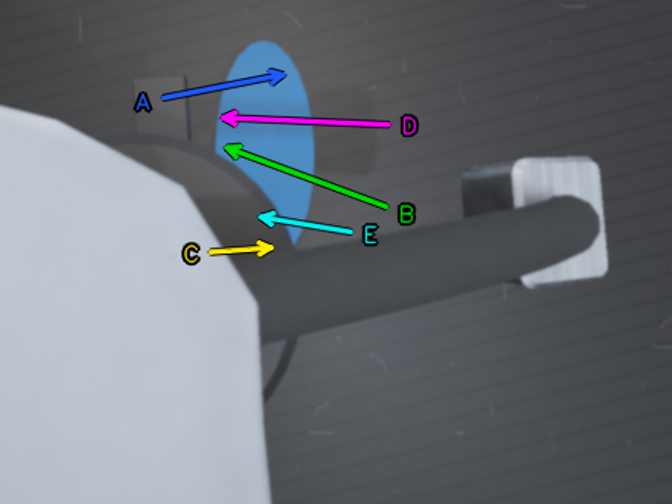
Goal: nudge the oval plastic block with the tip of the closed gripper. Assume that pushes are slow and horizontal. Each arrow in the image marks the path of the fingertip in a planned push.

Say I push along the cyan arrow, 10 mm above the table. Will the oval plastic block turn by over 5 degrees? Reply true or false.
true
